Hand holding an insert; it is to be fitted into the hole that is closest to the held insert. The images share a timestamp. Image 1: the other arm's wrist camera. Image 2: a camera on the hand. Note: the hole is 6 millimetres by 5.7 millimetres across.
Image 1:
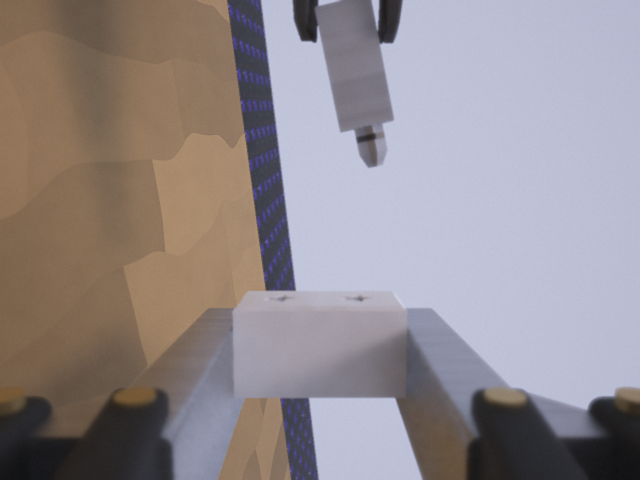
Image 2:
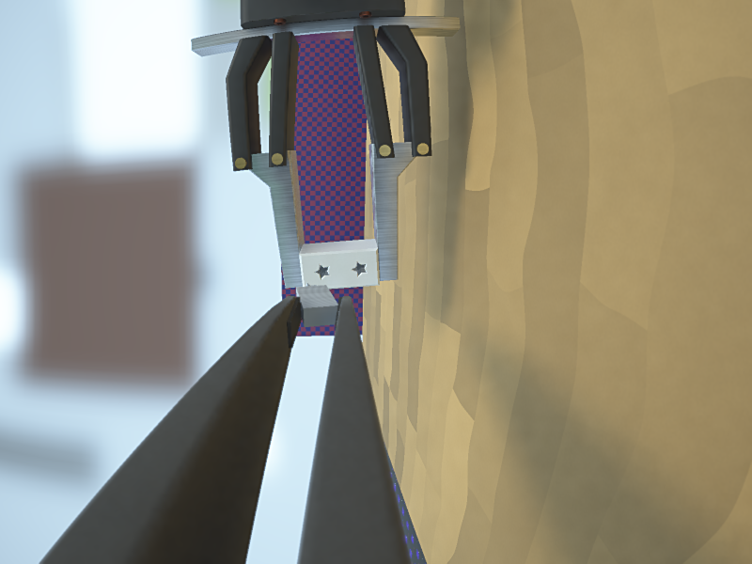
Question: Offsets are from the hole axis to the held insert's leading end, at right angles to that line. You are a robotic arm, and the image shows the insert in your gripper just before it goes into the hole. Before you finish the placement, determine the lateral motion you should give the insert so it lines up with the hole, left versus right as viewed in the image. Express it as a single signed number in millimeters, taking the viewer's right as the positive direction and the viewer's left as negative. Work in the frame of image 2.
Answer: +4 mm
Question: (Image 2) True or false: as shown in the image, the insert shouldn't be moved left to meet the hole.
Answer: True
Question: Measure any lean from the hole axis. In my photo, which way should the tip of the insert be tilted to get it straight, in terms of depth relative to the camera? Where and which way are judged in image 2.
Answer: Toward the camera
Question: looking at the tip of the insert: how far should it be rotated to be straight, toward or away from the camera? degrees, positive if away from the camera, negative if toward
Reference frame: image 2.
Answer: -7°
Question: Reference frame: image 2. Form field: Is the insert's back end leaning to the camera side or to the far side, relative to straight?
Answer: The back end leans 7° to the camera side.
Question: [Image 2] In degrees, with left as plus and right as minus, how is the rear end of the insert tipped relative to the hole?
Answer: -11°
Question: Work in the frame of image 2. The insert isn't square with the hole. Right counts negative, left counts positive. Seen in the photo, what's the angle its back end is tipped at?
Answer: -11°
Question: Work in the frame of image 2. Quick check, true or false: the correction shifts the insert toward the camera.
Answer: False
